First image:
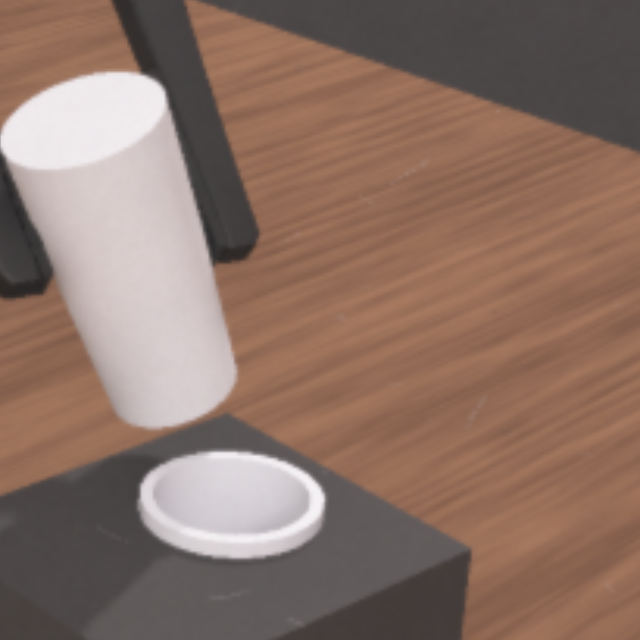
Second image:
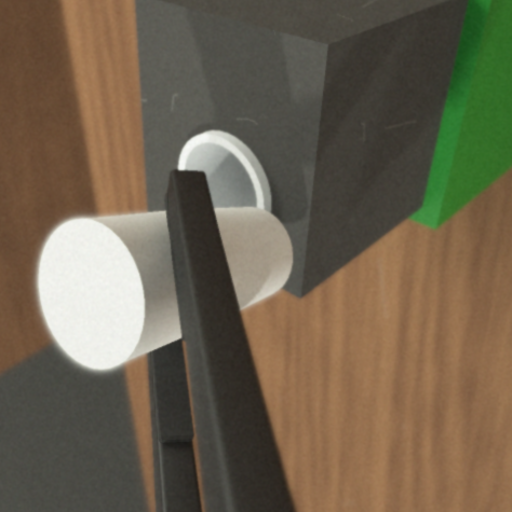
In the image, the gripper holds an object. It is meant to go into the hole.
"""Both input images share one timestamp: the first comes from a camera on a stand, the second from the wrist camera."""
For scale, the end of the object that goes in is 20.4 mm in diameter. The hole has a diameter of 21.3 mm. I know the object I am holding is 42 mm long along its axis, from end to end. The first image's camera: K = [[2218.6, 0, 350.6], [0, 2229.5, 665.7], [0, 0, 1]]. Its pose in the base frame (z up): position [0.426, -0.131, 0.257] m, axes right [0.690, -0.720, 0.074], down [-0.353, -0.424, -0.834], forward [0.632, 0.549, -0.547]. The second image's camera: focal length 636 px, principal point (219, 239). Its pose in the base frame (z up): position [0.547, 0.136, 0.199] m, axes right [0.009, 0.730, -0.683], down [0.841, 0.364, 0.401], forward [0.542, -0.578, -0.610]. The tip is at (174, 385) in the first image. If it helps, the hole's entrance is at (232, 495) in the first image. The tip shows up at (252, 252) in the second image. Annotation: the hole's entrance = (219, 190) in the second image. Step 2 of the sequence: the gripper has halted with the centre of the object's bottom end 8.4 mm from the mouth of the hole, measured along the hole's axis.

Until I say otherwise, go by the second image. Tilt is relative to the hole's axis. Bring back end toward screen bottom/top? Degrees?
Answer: Toward screen bottom, 11°

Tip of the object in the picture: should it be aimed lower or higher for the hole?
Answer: higher

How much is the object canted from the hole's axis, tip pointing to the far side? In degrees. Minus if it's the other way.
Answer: 17

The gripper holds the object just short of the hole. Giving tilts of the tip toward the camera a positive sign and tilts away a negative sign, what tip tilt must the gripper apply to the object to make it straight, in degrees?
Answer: +17°

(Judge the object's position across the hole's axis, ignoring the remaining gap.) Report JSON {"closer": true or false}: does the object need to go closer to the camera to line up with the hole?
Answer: {"closer": false}

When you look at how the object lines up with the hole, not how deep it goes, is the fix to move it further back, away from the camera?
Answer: Yes

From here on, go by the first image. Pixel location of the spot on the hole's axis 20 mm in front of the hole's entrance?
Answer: (239, 360)

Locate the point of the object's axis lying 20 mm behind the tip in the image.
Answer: (133, 266)

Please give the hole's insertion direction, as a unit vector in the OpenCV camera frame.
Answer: [-0.07, 0.83, 0.55]

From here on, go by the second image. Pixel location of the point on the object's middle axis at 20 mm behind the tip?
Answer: (187, 269)

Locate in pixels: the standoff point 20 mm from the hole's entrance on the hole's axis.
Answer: (148, 226)

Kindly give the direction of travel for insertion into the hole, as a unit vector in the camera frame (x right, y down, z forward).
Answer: [0.68, -0.40, 0.61]

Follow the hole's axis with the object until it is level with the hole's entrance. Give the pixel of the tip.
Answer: (279, 235)

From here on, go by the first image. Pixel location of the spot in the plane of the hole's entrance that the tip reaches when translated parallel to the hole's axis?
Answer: (172, 440)

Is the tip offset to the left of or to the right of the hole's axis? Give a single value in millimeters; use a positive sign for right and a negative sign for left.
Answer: -8.5

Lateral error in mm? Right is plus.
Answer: -8.5 mm
